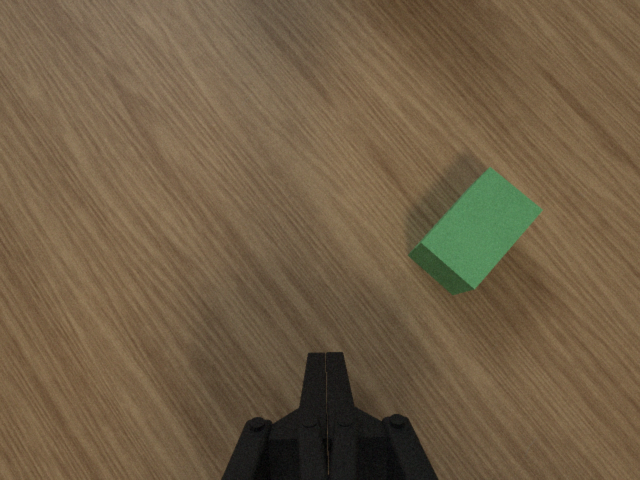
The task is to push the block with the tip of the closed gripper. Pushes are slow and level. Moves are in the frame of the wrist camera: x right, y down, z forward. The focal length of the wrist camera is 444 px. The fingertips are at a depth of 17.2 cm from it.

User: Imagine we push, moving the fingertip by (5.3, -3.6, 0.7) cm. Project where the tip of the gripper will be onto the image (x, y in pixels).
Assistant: (457, 281)

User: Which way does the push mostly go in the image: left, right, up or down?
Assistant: right

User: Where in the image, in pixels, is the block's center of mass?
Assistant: (470, 234)

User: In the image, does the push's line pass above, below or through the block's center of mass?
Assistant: Below it

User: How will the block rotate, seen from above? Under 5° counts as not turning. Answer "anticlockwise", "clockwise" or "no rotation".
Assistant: anticlockwise

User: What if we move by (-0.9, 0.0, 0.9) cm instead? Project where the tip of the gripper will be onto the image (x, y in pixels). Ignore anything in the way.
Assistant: (304, 369)

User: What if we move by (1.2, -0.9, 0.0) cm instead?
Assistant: (357, 352)
